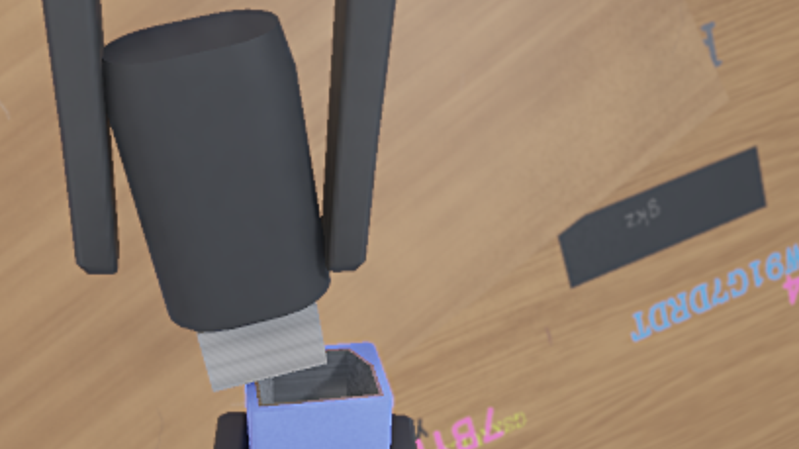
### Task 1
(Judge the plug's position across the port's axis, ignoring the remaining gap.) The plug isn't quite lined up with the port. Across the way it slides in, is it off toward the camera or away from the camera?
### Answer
toward
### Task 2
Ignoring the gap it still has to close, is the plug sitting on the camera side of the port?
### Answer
Yes
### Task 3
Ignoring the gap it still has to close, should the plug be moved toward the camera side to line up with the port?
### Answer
No
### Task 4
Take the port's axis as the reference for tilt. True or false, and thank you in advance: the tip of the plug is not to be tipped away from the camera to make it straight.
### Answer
True
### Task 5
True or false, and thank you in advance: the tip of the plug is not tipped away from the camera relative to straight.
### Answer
False
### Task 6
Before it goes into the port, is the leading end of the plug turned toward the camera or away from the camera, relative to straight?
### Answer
away
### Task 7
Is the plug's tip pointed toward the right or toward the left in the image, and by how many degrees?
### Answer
Toward the right, 8°
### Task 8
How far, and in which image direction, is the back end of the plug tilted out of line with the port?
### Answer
8° to the left
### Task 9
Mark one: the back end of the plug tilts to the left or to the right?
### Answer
left
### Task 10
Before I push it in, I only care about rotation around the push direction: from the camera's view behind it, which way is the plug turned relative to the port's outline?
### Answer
Counterclockwise
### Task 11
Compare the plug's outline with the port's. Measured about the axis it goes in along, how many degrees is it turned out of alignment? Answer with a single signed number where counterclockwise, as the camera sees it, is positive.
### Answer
+4 degrees
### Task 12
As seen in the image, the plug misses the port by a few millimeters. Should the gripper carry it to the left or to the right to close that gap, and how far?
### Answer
To the right, 8 mm
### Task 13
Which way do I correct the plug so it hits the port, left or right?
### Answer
right
